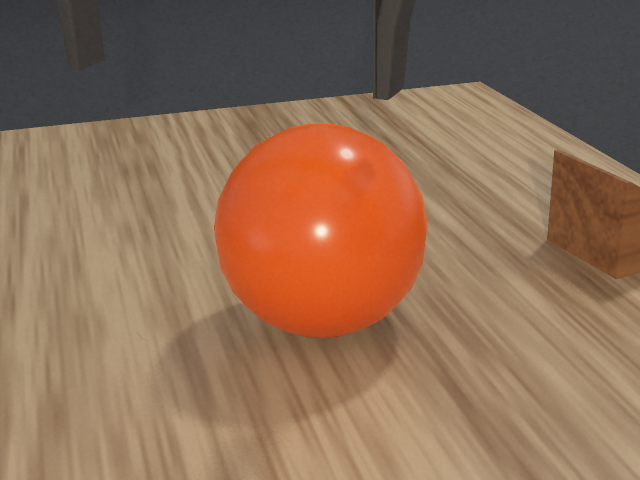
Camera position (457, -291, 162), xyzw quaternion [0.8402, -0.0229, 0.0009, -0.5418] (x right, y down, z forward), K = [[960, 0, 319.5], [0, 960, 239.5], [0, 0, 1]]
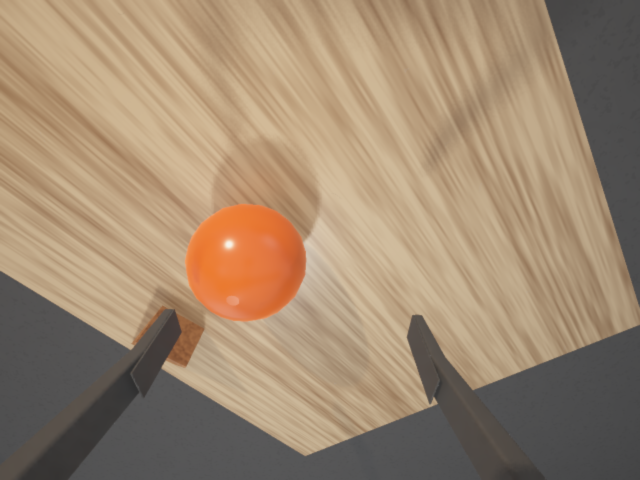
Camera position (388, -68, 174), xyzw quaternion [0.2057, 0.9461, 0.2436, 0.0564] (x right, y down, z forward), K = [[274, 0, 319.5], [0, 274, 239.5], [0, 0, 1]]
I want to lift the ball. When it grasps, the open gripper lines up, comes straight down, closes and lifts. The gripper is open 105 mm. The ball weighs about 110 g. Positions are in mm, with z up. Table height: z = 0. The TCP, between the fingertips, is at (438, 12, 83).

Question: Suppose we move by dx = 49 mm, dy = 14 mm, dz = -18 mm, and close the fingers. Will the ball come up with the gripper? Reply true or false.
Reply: false

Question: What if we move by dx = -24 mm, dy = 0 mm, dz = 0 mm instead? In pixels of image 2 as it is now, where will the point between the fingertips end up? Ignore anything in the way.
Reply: (342, 307)

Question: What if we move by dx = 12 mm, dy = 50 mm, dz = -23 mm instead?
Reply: (317, 355)
